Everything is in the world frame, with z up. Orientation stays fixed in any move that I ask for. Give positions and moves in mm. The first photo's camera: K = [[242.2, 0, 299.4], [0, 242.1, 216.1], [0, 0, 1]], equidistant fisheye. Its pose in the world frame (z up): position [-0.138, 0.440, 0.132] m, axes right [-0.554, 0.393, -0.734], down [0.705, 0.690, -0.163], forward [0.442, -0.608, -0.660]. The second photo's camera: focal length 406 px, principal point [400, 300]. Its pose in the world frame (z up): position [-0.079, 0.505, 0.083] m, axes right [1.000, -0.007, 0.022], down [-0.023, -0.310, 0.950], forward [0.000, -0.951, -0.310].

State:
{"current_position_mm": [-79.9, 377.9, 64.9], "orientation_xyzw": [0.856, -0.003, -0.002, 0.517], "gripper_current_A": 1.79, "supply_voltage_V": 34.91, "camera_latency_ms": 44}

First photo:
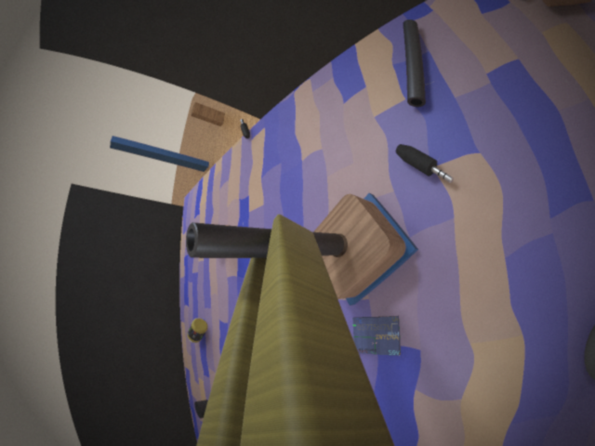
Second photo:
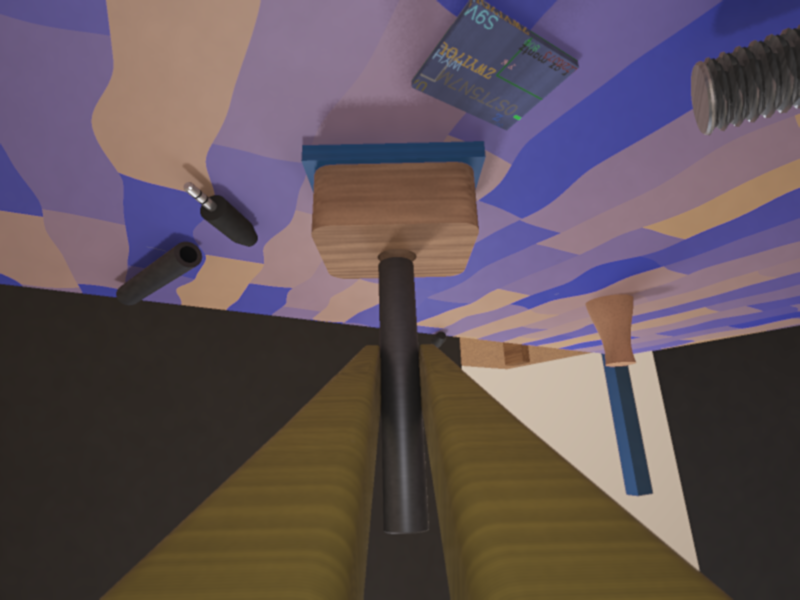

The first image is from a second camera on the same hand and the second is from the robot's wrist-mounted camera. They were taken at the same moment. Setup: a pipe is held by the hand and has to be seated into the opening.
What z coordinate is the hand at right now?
64.9 mm
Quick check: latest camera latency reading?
44 ms
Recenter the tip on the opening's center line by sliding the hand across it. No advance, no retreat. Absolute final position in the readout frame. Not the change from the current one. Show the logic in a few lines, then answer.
Now at [-79.9, 377.9, 64.9]
Move by [0.5, 0.0, 0.0]
x: -79.9 + 0.5 = -79.4
y: 377.9 + 0.0 = 377.9
z: 64.9 + 0.0 = 64.9
Final answer: [-79.4, 377.9, 64.9]
